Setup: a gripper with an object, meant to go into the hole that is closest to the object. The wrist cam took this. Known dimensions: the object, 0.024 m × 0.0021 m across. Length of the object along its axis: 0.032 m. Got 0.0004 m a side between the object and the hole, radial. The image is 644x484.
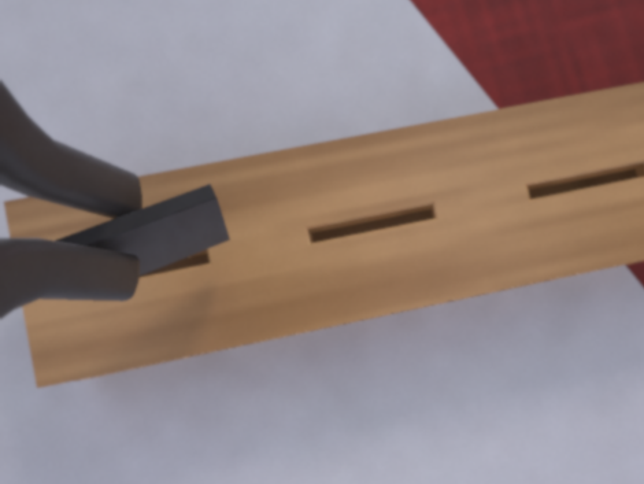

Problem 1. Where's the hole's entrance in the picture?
(141, 269)
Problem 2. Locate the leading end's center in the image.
(161, 260)
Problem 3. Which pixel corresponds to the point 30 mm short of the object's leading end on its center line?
(123, 228)
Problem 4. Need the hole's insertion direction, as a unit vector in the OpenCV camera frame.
[-0.07, 0.06, 1.00]
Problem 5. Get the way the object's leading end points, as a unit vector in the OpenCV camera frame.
[-0.28, 0.10, 0.95]
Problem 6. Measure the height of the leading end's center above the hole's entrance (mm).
7.8 mm
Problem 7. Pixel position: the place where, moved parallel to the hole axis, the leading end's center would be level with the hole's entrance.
(177, 265)
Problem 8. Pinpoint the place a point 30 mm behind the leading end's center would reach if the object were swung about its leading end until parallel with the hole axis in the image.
(68, 236)
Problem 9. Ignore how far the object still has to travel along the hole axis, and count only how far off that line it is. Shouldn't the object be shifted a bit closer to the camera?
No
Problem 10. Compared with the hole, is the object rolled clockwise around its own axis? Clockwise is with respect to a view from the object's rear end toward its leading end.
no
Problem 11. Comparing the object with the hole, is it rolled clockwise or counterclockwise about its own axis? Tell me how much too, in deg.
counterclockwise, 13°
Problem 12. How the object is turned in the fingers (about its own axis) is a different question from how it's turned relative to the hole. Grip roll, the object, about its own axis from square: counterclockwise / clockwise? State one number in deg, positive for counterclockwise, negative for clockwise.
26
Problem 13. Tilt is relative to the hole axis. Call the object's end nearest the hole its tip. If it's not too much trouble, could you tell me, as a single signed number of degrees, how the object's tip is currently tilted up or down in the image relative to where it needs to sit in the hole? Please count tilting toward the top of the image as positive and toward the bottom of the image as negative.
-5°
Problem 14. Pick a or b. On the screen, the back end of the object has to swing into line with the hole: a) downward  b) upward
a
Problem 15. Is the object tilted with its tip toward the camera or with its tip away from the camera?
It's tilted 11° with its tip away from the camera.
